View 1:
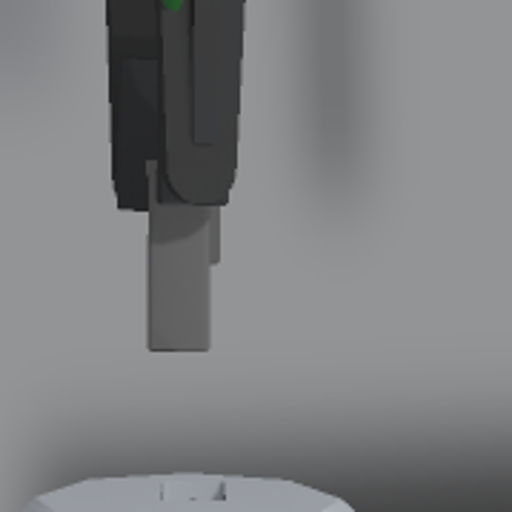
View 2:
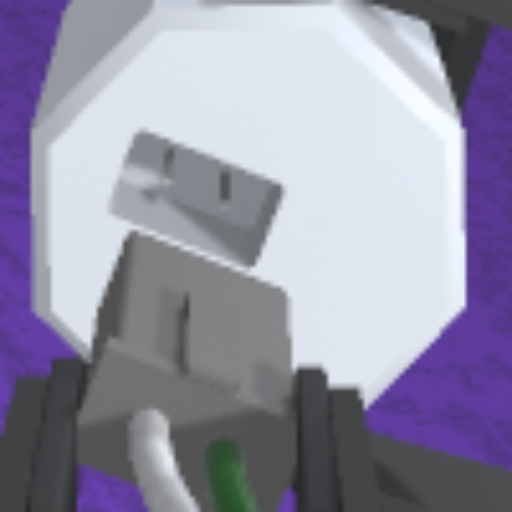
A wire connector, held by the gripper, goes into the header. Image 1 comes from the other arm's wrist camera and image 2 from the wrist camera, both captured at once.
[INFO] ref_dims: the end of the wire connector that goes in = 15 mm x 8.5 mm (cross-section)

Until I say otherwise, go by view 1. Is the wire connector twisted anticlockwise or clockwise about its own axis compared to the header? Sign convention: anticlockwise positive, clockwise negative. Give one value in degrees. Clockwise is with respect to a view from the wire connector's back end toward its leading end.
0
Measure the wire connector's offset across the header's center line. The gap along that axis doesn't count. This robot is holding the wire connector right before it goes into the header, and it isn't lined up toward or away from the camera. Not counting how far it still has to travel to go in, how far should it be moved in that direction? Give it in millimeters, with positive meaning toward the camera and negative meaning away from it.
-1 mm
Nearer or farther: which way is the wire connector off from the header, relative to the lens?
Nearer
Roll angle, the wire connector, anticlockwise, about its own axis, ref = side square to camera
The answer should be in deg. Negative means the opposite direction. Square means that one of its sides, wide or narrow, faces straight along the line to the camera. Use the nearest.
-1
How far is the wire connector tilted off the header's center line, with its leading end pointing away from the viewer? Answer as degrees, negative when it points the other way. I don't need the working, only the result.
0
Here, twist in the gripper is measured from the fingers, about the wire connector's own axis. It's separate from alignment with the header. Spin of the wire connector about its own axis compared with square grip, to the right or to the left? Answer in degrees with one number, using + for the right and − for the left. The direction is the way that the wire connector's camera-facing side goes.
-20
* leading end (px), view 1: [179, 347]
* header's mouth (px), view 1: [192, 490]
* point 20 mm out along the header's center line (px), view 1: [193, 343]
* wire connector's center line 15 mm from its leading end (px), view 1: [179, 240]
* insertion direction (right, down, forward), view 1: [0.00, 0.99, -0.16]
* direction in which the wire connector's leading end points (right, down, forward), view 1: [0.00, 0.99, -0.16]
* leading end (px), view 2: [192, 303]
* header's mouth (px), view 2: [195, 199]
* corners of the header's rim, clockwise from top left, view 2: [137, 127], [287, 186], [253, 271], [104, 212]
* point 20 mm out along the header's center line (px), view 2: [191, 281]
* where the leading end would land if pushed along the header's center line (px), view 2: [196, 221]
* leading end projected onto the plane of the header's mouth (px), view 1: [178, 491]
